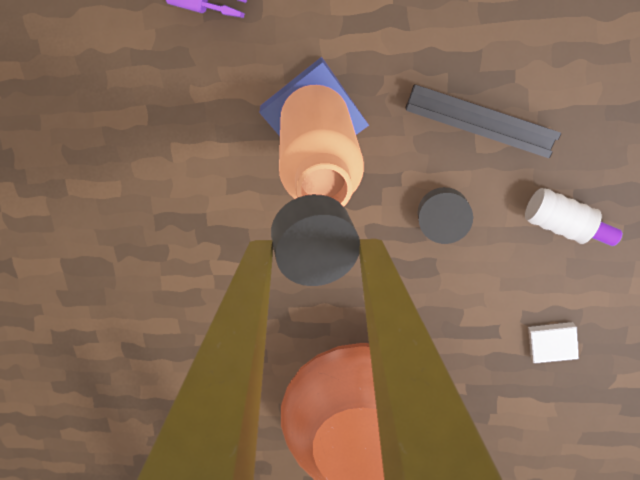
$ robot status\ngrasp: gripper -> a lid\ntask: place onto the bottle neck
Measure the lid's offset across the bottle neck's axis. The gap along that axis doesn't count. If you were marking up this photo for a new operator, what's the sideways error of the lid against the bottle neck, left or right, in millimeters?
Left, 5.8 mm
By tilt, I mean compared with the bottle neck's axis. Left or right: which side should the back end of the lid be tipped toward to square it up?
Left
